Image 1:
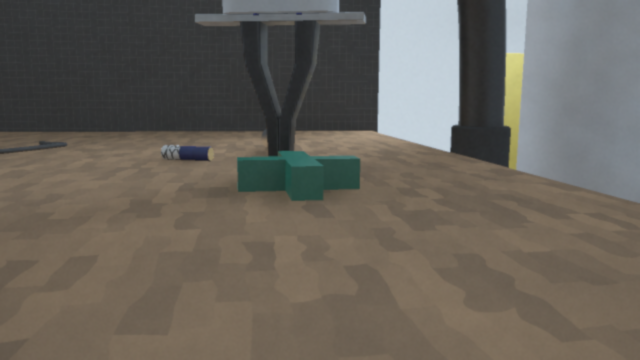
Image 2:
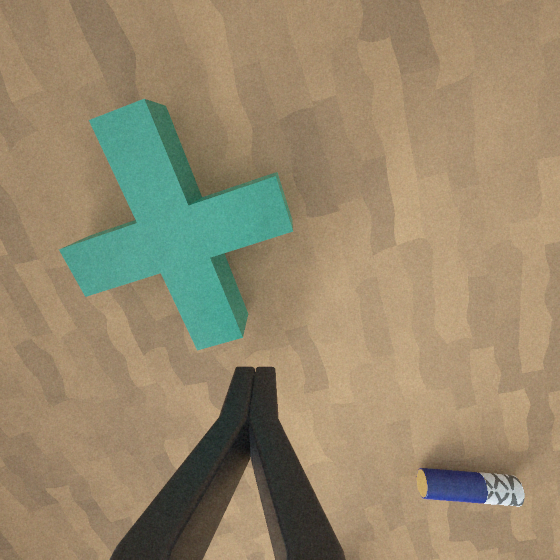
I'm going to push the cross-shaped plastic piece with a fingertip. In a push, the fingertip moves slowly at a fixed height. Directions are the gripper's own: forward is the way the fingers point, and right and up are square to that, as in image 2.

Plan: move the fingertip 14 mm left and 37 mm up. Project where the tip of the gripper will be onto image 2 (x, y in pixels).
(218, 312)

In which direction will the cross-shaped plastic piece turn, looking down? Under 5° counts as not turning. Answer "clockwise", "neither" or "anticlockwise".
neither
